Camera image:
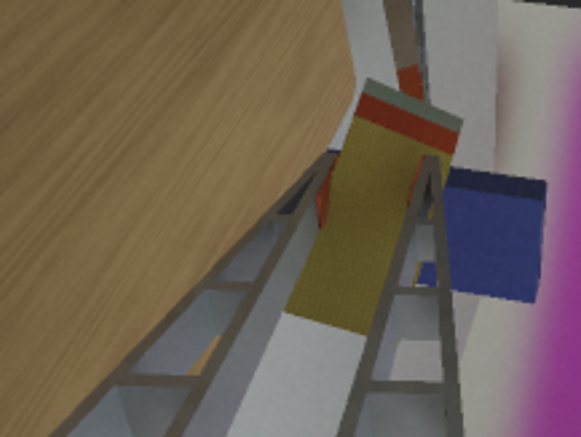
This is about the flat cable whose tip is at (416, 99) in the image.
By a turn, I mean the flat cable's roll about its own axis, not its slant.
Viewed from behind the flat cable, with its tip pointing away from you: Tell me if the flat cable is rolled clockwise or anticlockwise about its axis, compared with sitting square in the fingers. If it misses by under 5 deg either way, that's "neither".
Clockwise
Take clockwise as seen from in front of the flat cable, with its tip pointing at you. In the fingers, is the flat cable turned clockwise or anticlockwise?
Anticlockwise
